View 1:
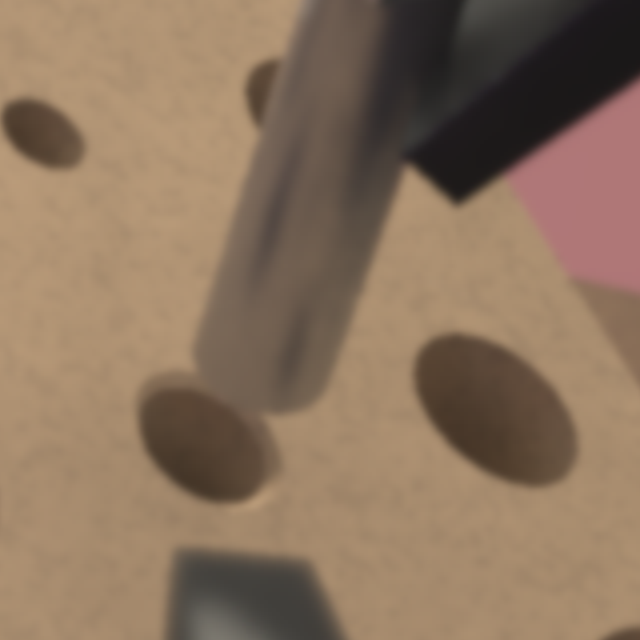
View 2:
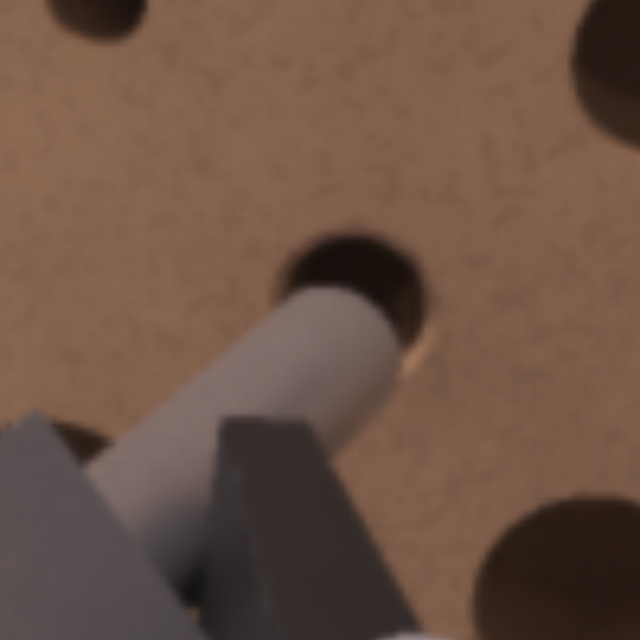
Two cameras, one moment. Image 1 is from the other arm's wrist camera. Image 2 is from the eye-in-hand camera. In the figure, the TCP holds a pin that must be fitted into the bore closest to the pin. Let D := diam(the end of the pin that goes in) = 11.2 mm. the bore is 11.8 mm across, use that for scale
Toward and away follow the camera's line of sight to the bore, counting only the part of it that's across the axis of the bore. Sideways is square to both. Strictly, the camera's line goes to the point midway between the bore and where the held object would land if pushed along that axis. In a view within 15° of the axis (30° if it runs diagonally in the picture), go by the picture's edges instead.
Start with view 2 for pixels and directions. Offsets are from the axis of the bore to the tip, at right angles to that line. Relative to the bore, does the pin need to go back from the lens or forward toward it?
Forward toward the lens, 1 mm.
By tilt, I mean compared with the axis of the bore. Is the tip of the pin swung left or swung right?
It's swung right.
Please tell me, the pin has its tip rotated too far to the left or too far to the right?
Too far to the right.
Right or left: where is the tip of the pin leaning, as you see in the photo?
right
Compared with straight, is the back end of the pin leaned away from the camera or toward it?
Away from the camera
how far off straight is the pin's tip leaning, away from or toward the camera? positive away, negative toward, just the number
-7°
